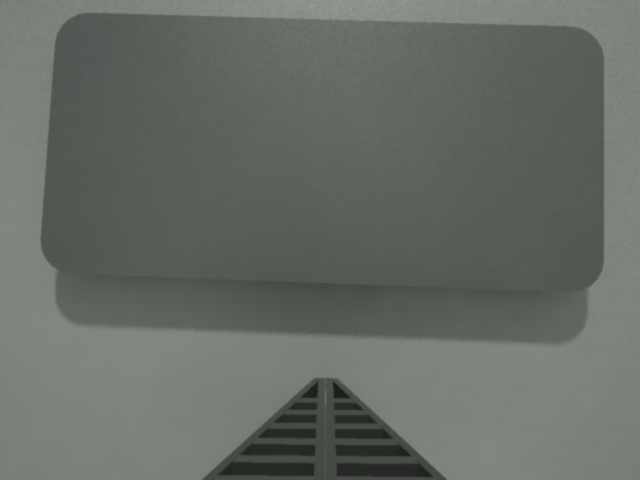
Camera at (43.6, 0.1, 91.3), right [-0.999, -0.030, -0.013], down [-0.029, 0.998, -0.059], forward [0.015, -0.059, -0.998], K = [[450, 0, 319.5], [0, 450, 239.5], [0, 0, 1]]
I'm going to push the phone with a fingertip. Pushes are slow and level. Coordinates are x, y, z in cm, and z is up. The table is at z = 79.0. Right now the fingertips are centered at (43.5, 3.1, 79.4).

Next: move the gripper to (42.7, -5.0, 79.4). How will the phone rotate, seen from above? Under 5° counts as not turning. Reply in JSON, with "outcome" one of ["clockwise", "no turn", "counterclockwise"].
{"outcome": "counterclockwise"}

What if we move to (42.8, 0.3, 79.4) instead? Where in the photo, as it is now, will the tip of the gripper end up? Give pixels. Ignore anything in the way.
(355, 277)
